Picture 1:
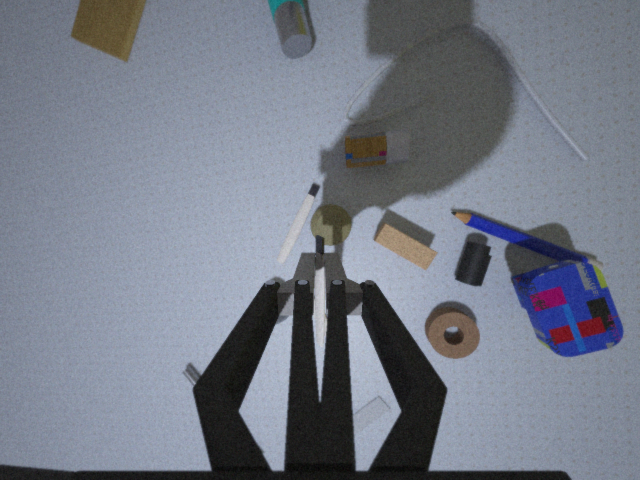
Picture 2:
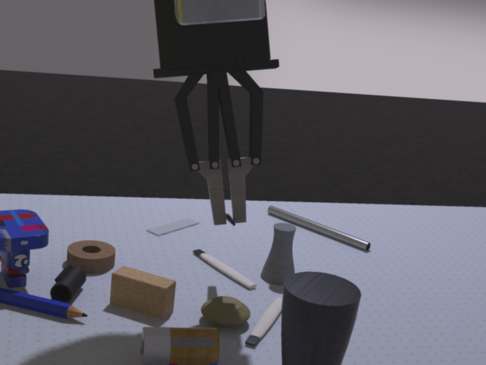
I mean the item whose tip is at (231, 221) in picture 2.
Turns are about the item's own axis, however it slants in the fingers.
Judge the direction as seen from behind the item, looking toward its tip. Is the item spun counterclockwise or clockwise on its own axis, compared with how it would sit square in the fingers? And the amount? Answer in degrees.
clockwise, 31°
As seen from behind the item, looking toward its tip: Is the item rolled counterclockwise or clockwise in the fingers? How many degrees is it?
clockwise, 31°
